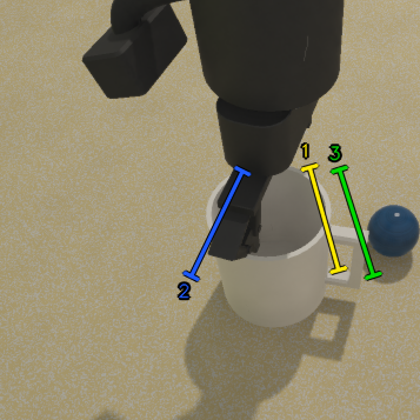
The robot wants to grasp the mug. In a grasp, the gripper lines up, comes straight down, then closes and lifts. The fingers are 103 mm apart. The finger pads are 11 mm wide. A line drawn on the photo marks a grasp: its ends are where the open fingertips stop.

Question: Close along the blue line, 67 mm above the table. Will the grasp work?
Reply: No
